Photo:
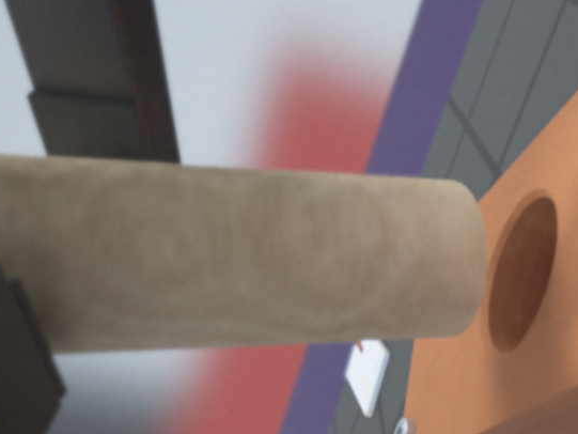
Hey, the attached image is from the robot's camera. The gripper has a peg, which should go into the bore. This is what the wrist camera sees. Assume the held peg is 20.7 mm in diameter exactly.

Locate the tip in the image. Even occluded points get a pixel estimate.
[447, 259]

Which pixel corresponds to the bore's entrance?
[515, 273]

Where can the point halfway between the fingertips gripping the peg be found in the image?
[66, 291]

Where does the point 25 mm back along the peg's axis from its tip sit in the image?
[260, 258]

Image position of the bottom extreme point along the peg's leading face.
[442, 335]

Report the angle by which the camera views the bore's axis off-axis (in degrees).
69

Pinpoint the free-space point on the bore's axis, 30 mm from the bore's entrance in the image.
[301, 211]

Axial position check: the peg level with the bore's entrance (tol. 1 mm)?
no

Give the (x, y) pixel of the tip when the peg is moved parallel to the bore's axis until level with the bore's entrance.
[516, 279]

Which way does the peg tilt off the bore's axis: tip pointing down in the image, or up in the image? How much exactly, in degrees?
14° up

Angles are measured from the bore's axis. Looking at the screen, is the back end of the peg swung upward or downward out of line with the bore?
downward

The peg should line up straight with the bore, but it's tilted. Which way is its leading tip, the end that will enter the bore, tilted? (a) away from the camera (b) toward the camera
a

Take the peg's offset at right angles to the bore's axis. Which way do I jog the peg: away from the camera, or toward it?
away

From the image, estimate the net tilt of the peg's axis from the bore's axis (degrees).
19
